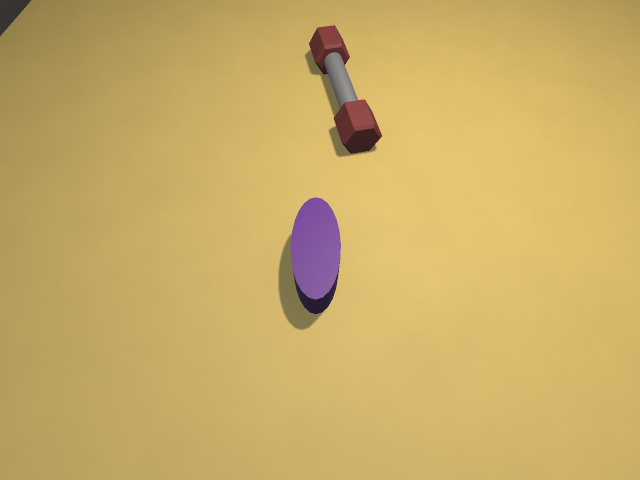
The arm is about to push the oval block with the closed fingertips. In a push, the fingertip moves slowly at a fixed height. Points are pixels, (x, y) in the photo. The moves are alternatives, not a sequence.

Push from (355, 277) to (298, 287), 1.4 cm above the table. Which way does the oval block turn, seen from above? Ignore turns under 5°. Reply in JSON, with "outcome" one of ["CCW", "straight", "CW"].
{"outcome": "CW"}

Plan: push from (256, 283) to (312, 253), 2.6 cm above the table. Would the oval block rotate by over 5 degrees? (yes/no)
no

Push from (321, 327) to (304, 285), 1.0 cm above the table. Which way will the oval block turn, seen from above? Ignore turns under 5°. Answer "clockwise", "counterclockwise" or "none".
clockwise
